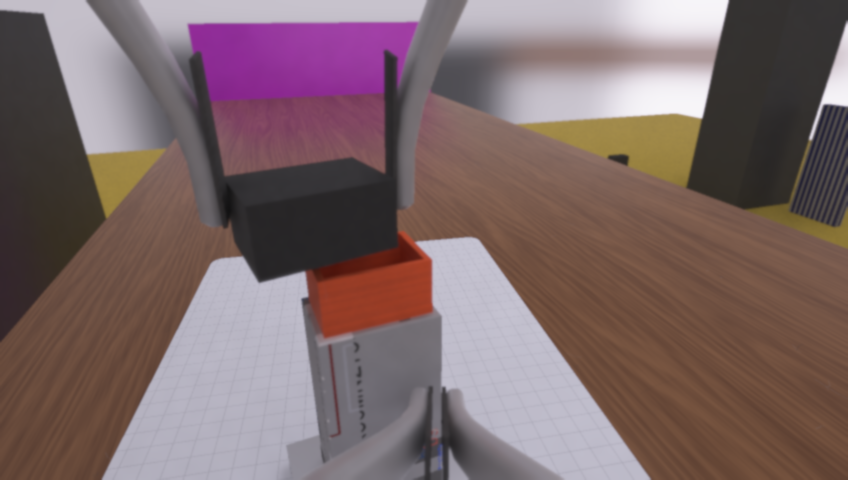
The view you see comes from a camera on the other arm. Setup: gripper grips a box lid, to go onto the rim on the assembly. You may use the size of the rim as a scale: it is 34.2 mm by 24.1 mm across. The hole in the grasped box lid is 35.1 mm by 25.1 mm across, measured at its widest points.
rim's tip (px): [365, 253]
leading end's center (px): [315, 245]
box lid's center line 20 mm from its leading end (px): [307, 179]
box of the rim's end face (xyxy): [302, 230, 432, 282]
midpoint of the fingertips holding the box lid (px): [312, 212]
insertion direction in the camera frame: [0.01, 0.91, 0.41]
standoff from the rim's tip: 5 mm
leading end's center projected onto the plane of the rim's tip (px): [316, 261]
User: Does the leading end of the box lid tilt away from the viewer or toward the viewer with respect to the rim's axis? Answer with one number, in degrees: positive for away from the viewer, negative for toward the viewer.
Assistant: 0
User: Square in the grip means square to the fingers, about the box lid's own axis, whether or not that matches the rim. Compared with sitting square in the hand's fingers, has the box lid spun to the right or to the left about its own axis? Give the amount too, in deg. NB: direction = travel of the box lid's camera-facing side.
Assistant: right, 16°
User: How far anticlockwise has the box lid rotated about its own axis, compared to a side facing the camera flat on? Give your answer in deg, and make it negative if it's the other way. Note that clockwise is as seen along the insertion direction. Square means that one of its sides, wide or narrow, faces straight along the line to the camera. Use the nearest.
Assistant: 17
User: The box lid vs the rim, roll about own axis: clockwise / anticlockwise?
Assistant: anticlockwise
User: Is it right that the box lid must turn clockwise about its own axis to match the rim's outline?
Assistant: yes
